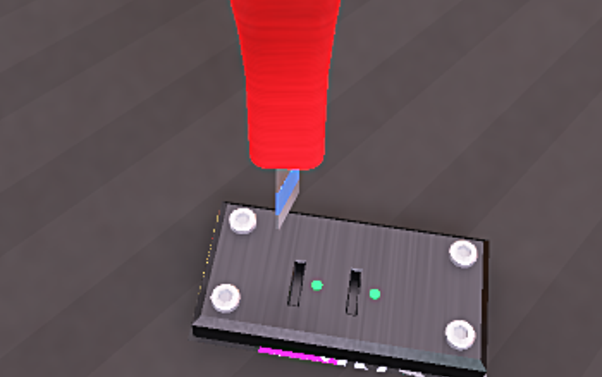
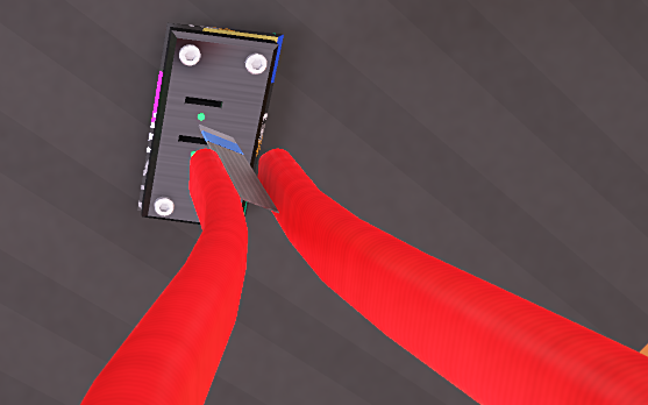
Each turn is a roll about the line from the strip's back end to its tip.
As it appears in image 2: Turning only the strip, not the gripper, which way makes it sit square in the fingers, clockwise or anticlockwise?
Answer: anticlockwise
